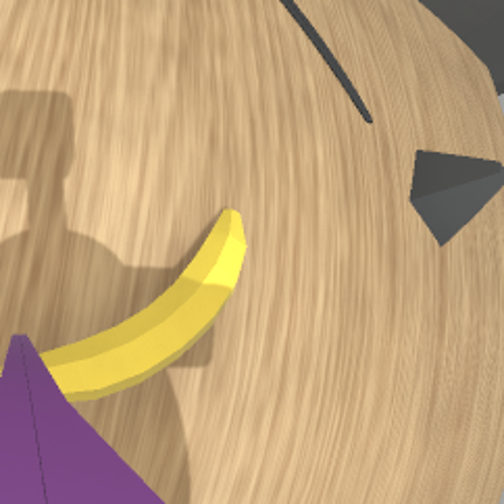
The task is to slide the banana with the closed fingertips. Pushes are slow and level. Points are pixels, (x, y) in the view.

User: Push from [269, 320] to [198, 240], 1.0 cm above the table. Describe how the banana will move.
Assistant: It slides, and turns counterclockwise by about 25° (seen from above).
